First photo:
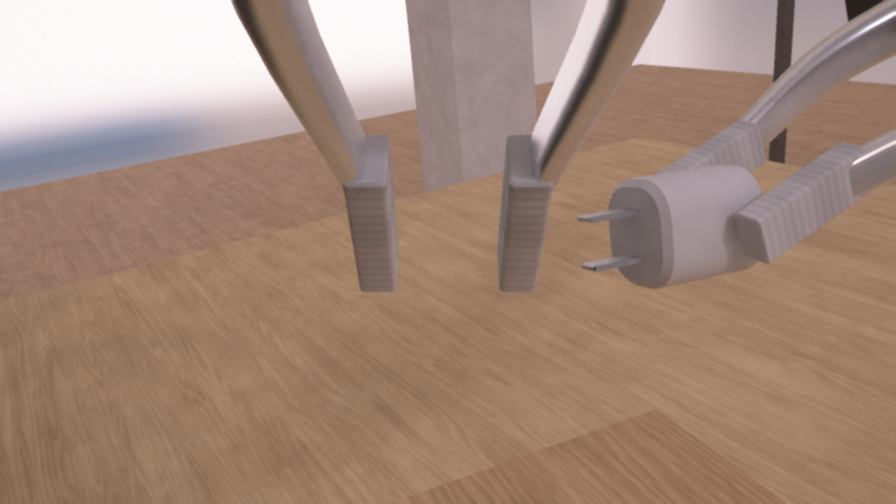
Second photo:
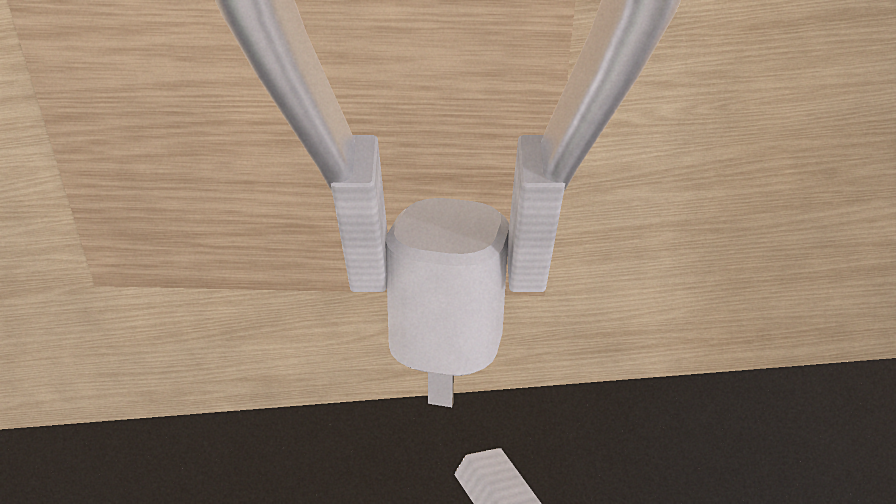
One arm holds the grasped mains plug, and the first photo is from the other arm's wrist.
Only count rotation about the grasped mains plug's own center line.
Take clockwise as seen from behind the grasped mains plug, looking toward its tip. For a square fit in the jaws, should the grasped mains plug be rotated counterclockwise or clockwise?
counterclockwise
